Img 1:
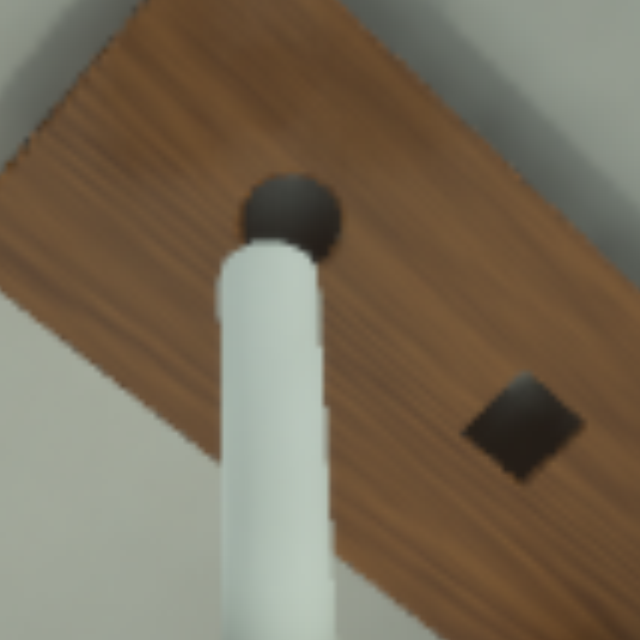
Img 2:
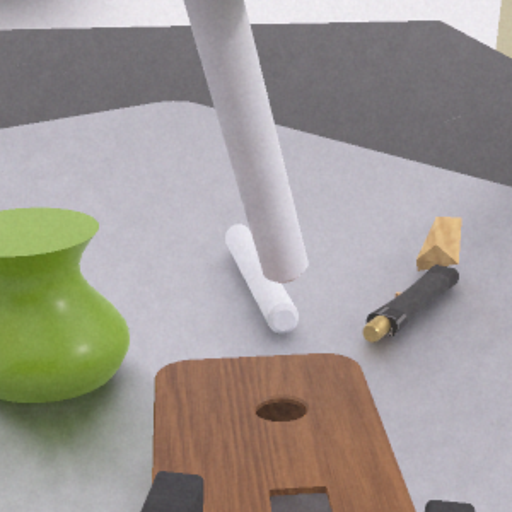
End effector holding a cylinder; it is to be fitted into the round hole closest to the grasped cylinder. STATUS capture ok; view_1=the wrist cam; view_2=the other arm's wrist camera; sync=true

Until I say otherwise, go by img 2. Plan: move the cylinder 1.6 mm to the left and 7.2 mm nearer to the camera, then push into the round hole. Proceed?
No. Tilt the cylinder's back end 12.9 degrees to the right and 13.8 degrees further from the camera, pivoting on its tip. Then make that move, and push it straight in.
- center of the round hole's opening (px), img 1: x=291, y=226
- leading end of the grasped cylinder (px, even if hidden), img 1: x=268, y=270
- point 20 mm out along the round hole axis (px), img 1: x=298, y=291
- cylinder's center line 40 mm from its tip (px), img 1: x=276, y=557
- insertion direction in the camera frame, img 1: [-0.05, -0.58, 0.81]
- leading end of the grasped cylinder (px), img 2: x=287, y=273
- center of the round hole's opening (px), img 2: x=281, y=408
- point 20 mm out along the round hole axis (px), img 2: x=280, y=328
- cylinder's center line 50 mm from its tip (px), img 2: x=224, y=40
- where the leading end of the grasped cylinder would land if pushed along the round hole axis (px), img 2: x=287, y=394
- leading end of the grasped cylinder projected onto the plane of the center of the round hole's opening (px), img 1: x=261, y=174
